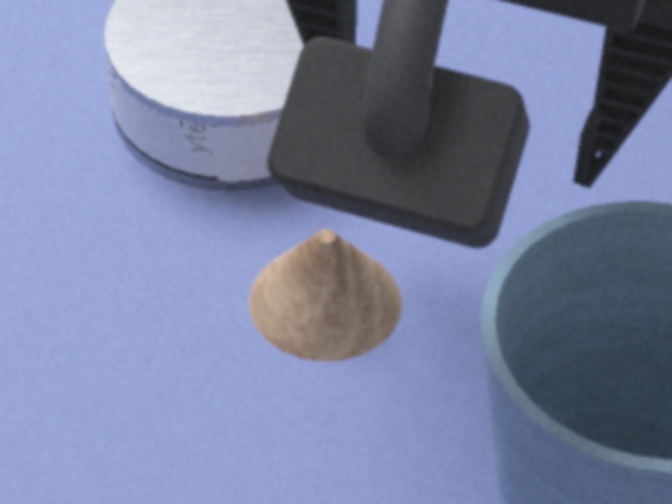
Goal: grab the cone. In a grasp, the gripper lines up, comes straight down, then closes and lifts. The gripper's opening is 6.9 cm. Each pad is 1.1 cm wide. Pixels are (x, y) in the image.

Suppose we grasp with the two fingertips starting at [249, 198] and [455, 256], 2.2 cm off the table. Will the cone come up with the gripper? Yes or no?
No
